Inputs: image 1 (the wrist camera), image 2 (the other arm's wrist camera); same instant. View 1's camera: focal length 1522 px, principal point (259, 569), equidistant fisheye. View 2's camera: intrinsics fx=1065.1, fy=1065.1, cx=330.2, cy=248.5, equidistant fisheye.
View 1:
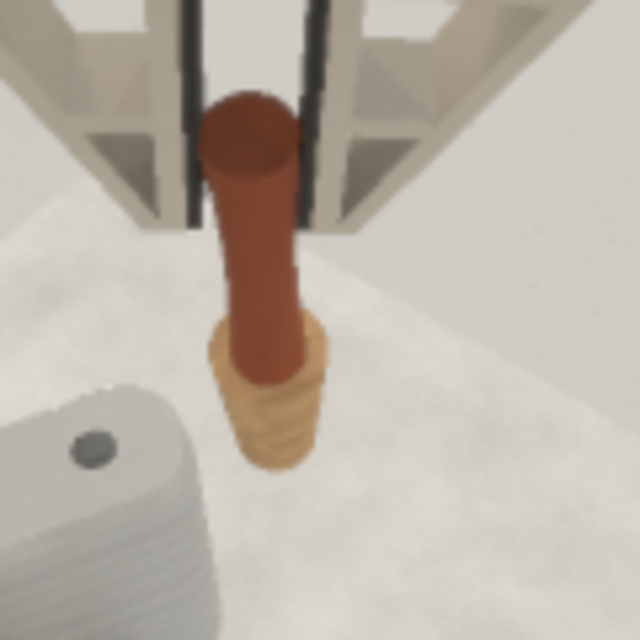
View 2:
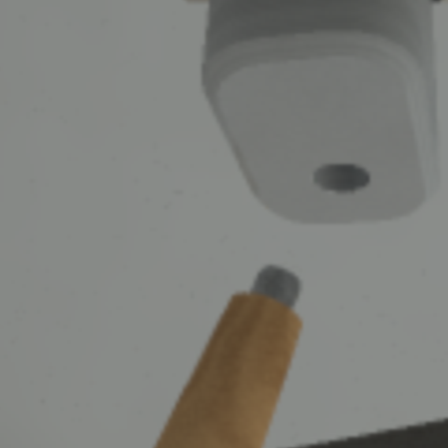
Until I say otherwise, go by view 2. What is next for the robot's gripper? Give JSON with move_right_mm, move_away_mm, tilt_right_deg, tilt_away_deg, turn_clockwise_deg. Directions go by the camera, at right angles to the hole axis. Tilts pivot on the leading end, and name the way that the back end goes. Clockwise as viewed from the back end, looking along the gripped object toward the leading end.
{"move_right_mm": 6.5, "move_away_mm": -22.1, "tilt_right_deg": 18, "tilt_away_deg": 2, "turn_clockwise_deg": 0}
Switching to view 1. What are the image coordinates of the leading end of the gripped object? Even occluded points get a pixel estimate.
(277, 448)
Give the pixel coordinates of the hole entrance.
(93, 449)
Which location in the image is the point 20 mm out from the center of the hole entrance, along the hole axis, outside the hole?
(66, 342)
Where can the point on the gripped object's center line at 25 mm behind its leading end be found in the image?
(270, 370)
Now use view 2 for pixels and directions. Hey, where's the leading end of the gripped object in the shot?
(281, 276)
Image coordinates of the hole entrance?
(341, 178)
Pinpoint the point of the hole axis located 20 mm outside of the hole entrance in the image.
(338, 354)
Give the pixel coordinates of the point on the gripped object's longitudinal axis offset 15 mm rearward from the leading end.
(237, 382)
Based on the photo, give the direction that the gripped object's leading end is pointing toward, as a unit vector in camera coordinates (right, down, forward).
[0.33, -0.82, 0.46]
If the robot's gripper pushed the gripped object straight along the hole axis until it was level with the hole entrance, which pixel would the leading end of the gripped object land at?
(281, 266)
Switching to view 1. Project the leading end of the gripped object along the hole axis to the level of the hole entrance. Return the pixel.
(277, 456)
